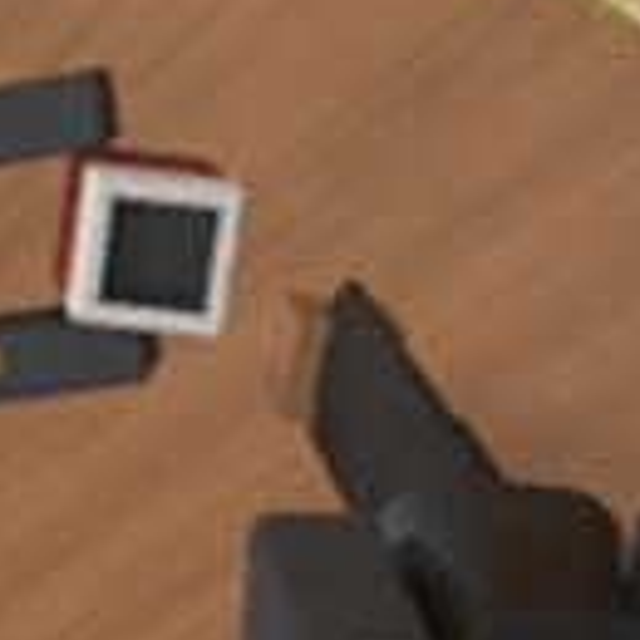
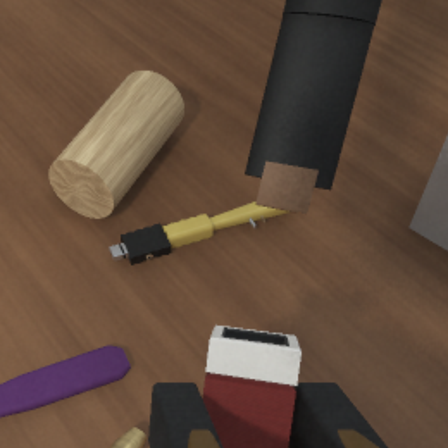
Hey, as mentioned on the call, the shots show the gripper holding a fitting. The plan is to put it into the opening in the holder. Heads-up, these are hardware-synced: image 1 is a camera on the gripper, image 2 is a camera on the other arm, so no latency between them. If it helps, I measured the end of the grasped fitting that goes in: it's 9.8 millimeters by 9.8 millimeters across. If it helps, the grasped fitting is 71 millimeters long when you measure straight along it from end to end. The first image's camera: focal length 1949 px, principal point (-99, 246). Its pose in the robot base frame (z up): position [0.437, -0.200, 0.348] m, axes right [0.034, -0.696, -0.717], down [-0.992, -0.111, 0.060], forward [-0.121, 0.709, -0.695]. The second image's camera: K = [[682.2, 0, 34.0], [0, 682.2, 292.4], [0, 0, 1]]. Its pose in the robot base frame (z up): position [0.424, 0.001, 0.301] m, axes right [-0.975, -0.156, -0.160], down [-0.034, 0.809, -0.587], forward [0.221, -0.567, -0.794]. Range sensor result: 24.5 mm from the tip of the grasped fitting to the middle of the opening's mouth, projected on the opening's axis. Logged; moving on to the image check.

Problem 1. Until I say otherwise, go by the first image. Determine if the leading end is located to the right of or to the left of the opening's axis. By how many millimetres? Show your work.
Leading end at (324, 343), opening at (159, 256)
Gap along the axis ≈ 24.5 mm
Pushed straight in, it lands at (268, 286)
Its miss has a component of 110.6 px to the right
Scale that way ≈ 9.39 px/mm
Offset = 110.6 / 9.39 = 11.8 mm
Answer: 11.8 mm right
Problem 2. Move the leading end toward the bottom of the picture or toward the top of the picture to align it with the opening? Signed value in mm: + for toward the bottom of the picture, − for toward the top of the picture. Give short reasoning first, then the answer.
Leading end at (324, 343), opening at (159, 256)
Gap along the axis ≈ 24.5 mm
Pushed straight in, it lands at (268, 286)
Its miss has a component of 30.5 px toward the bottom of the picture
Scale that way ≈ 9.22 px/mm
Offset = 30.5 / 9.22 = 3.3 mm
Answer: -3.3
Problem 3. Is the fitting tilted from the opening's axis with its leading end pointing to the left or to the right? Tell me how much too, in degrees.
1° right
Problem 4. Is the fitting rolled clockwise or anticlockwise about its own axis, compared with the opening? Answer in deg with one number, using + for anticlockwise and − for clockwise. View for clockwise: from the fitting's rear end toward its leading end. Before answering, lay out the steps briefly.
Across its leading end, its midline runs from (275, 338) to (372, 349)
Matched to the opening, that would run from (275, 338) to (372, 349)
So it's rolled about 0°
Answer: 0
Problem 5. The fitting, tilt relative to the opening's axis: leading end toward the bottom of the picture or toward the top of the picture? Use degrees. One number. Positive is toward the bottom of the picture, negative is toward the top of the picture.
-6
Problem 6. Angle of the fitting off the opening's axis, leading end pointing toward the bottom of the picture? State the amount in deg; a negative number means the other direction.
-6
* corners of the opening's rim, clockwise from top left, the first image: (114, 198), (219, 210), (203, 313), (99, 301)
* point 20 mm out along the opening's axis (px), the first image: (192, 299)
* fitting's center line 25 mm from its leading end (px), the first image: (388, 452)
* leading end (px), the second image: (280, 209)
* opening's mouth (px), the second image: (254, 336)
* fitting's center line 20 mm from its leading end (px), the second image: (305, 109)
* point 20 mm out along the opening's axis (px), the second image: (268, 231)
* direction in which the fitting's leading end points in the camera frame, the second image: [-0.19, 0.97, 0.17]
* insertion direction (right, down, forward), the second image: [-0.09, 0.99, 0.13]
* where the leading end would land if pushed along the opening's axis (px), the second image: (264, 328)
